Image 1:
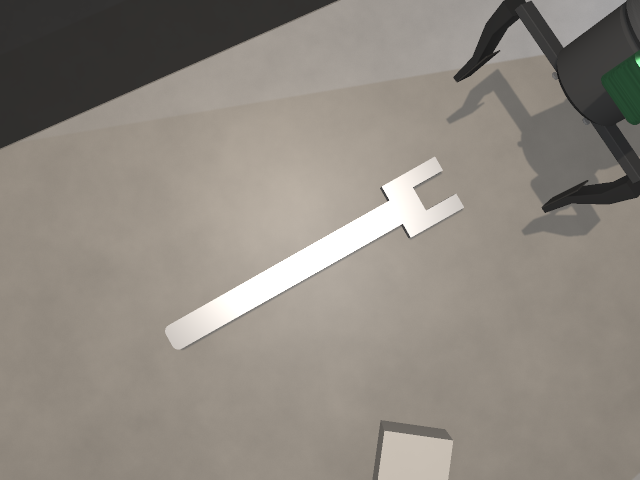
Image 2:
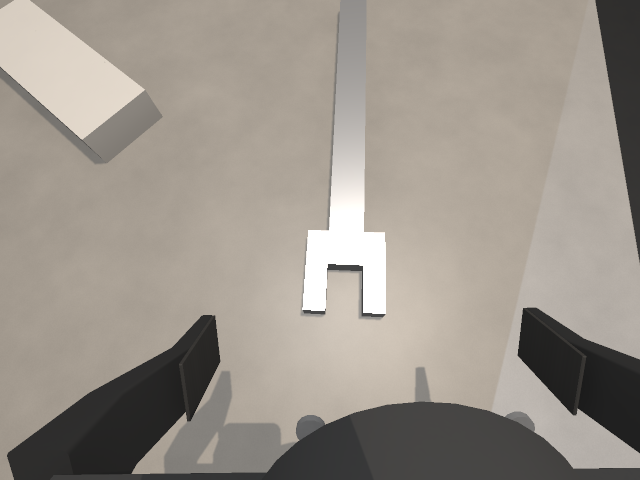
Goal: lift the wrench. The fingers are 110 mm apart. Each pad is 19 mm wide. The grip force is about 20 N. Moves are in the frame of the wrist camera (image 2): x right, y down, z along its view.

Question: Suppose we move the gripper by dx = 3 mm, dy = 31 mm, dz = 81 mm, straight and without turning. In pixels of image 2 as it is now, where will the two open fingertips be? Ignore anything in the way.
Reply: (261, 352) and (447, 348)

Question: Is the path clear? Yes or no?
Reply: Yes
